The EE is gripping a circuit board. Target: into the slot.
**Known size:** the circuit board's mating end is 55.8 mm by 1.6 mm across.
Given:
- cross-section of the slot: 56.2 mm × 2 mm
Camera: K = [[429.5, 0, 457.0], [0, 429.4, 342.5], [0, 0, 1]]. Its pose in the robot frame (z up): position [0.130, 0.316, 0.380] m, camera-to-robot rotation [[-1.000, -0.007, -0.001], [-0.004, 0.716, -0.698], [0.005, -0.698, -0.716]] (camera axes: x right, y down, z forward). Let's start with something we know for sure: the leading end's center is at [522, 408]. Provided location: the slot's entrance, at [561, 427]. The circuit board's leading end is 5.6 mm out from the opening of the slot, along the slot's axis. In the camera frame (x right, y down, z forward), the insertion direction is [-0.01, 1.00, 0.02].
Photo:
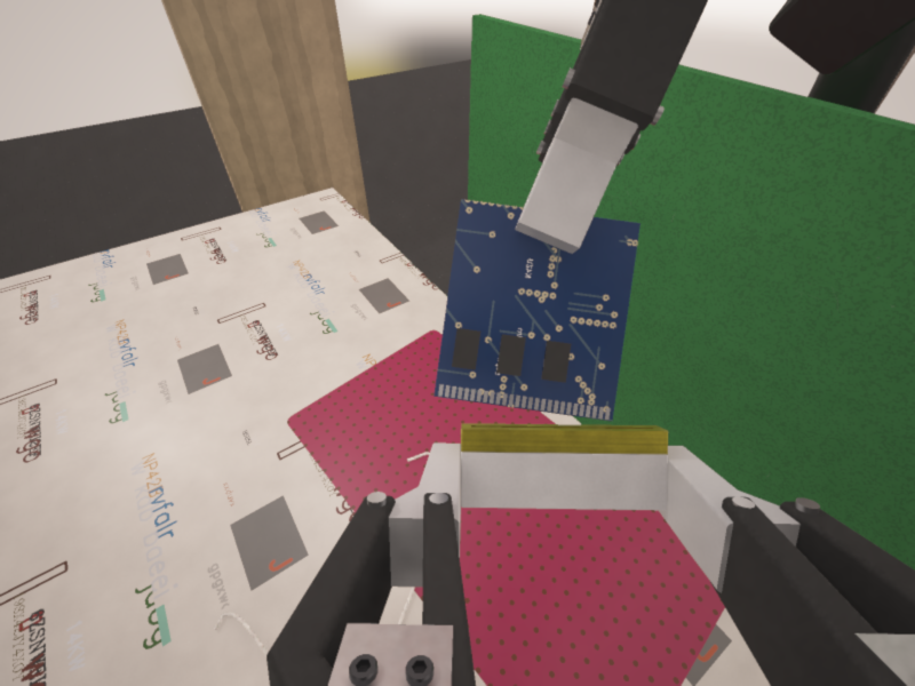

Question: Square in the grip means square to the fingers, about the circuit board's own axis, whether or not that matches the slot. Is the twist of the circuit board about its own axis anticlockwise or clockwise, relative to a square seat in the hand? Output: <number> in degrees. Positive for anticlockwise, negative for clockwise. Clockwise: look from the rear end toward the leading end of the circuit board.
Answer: 0

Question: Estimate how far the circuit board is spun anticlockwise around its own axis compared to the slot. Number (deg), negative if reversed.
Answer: 0

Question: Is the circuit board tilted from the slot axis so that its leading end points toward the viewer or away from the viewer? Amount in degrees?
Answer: toward, 3°

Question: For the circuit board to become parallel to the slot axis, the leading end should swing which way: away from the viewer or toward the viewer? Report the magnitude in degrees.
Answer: away, 3°

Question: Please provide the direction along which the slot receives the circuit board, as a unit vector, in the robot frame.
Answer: [0.00, 0.70, -0.72]

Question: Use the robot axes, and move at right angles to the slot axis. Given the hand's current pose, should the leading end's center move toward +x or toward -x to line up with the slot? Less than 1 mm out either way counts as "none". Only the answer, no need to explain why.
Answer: -x

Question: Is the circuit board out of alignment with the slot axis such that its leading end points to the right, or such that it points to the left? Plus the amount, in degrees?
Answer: left, 7°

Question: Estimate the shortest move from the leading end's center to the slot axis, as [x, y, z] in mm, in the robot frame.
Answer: [-12.1, 0.5, 0.5]
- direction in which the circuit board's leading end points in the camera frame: [-0.14, 0.99, 0.01]
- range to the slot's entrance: 14.0 cm
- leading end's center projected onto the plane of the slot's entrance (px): [522, 426]
